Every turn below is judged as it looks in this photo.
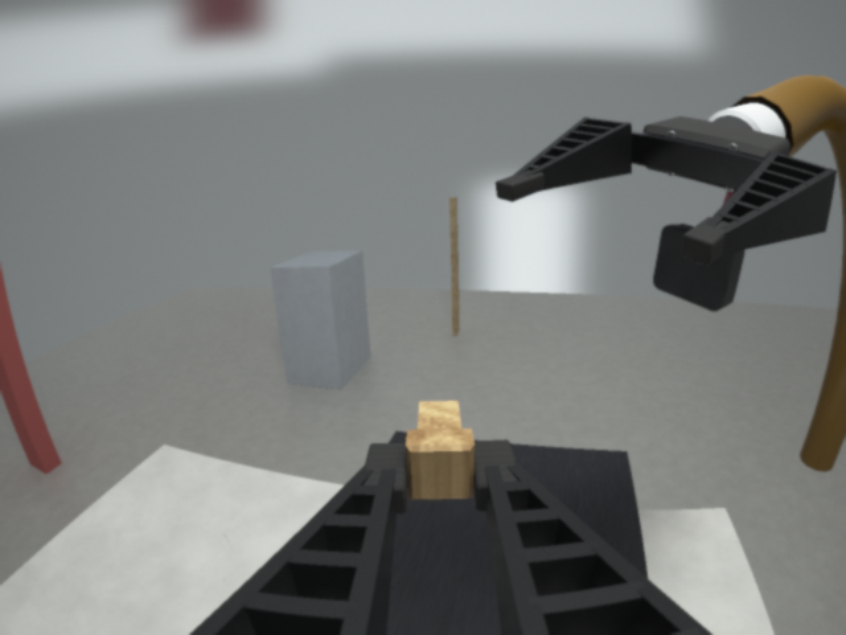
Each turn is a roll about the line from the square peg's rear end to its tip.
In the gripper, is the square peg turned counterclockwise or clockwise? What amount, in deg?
clockwise, 1°
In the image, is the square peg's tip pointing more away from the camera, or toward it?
away
